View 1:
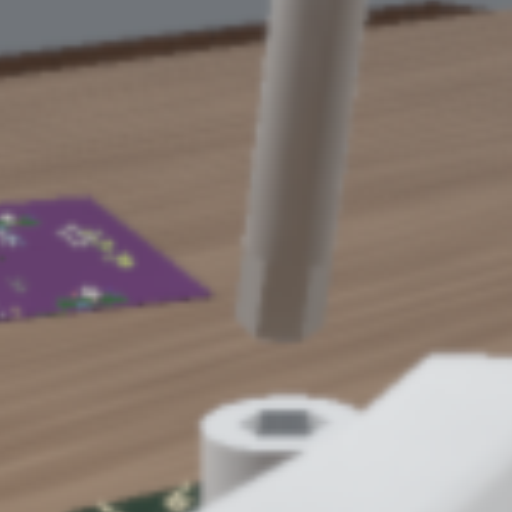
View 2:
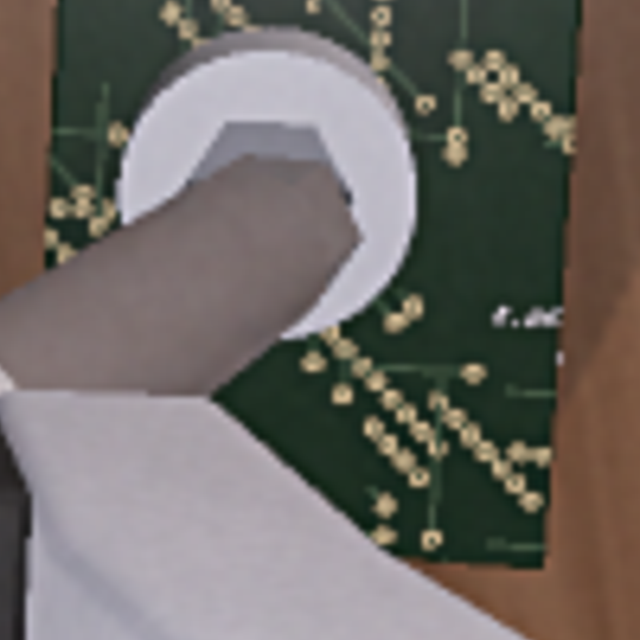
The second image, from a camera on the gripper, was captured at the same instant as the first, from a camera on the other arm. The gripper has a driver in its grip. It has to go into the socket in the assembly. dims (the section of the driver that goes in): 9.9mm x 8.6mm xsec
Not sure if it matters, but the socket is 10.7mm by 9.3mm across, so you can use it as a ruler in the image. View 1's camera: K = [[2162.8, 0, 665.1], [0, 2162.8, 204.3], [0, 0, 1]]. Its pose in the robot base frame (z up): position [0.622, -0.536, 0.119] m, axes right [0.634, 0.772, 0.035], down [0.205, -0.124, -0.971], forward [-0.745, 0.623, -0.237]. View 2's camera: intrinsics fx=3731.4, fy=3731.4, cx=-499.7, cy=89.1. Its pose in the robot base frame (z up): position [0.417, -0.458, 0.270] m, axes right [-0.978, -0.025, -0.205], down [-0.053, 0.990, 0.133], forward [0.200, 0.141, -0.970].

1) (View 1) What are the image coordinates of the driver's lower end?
(279, 326)
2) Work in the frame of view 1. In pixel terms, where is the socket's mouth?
(283, 423)
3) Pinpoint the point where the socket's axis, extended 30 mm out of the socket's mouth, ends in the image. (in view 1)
(282, 165)
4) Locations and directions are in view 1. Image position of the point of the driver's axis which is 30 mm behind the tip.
(309, 80)
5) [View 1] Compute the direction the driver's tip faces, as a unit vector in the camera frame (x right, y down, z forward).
[-0.18, 0.90, 0.39]
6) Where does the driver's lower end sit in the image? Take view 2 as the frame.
(282, 227)
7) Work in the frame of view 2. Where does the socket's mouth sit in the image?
(266, 195)
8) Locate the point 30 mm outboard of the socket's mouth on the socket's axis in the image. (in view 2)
(263, 283)
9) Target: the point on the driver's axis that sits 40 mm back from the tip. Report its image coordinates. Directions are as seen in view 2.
(100, 354)
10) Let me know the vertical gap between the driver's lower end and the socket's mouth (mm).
11 mm
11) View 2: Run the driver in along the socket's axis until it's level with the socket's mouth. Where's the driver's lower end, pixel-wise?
(283, 197)
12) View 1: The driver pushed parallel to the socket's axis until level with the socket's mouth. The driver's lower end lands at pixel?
(279, 420)
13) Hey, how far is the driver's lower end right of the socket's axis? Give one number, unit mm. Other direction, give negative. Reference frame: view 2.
1
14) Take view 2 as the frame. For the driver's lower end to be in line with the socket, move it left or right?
Left
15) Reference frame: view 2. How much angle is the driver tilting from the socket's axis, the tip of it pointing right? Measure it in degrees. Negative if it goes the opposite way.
13
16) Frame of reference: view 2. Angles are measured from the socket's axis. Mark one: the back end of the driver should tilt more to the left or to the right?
right
